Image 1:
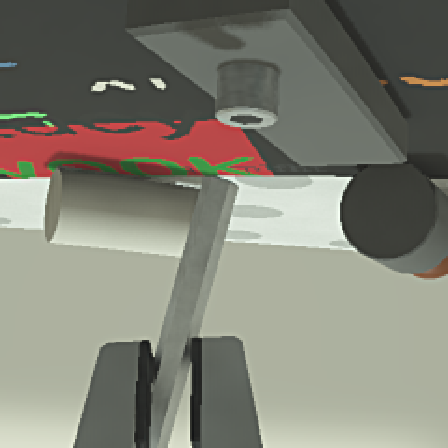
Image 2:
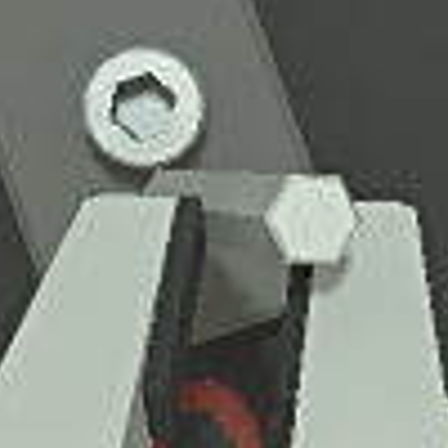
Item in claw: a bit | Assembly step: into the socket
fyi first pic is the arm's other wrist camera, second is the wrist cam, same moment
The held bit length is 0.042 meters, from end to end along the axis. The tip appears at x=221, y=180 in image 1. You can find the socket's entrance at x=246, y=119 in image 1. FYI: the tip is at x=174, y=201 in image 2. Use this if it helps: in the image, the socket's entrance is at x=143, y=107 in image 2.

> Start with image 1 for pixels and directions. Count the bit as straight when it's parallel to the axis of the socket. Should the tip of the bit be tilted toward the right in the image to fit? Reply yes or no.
no
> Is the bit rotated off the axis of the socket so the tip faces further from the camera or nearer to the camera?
Nearer
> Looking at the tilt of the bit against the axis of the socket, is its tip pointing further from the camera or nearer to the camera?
Nearer
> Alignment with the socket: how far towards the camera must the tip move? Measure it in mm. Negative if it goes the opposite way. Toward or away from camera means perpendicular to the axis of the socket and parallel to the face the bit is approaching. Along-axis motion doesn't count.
-6.3
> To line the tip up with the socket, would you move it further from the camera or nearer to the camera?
Further
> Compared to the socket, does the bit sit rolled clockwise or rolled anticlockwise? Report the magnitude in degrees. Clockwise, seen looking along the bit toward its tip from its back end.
Clockwise, 22°
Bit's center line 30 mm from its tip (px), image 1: x=165, y=384
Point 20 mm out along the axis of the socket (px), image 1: x=240, y=249
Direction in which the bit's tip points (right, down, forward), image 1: [0.26, -0.96, -0.03]
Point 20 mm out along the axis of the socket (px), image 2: x=126, y=115
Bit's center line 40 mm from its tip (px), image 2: x=304, y=218
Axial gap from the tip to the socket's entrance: 11.1 mm
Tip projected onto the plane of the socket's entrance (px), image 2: x=180, y=190
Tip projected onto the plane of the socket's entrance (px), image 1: x=225, y=105
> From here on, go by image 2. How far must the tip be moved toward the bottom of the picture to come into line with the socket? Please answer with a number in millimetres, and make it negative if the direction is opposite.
-6.4
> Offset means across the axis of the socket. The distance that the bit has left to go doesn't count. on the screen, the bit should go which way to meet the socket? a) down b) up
b
